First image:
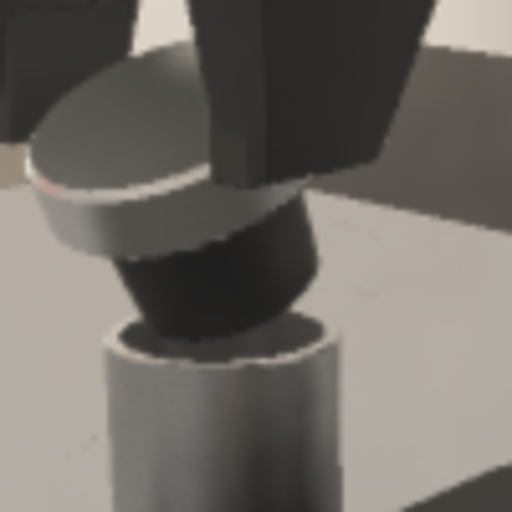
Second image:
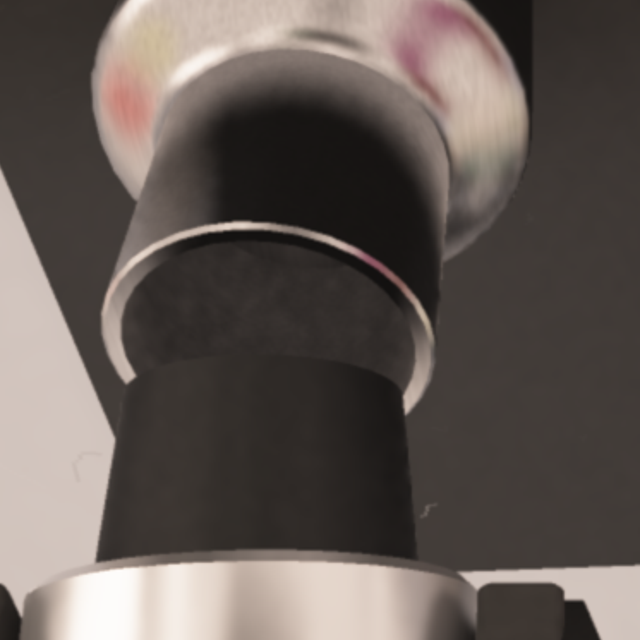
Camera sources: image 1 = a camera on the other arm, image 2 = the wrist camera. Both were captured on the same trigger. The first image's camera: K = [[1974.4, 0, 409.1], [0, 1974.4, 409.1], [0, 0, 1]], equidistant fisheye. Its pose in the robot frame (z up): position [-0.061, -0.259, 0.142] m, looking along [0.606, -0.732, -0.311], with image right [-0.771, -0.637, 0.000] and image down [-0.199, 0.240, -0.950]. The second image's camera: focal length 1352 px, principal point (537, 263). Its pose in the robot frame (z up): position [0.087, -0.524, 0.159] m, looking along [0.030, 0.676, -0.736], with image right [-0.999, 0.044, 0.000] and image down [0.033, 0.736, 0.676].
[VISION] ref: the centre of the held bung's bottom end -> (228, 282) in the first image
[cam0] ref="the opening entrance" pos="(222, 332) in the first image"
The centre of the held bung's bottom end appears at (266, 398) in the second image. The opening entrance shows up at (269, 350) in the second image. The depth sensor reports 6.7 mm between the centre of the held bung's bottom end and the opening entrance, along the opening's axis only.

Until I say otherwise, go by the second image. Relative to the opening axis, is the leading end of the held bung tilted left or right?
left
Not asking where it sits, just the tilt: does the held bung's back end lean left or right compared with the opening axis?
right
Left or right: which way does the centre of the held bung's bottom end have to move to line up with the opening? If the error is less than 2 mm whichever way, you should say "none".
none
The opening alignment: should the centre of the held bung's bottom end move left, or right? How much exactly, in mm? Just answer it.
left, 1 mm
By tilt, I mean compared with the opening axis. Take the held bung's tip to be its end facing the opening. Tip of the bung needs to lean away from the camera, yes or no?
Yes
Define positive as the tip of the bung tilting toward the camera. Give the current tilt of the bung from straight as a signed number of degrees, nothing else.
23
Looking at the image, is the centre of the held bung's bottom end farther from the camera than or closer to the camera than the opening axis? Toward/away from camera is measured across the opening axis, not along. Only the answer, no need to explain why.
closer
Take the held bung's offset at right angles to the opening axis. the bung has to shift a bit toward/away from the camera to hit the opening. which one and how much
away, 1 mm
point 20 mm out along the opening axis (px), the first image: (218, 182)
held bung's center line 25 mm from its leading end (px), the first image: (168, 121)
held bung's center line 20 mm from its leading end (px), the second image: (257, 628)
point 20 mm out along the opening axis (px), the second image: (234, 525)
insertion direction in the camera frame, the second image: [0.00, -0.68, 0.74]
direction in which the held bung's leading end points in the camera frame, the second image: [-0.04, -0.92, 0.39]
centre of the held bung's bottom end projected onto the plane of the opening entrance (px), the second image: (276, 344)
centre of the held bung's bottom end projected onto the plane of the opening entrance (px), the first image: (230, 332)
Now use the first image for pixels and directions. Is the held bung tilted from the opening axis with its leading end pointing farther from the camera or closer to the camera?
farther
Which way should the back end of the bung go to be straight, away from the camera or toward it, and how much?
Away from the camera, 19 degrees.
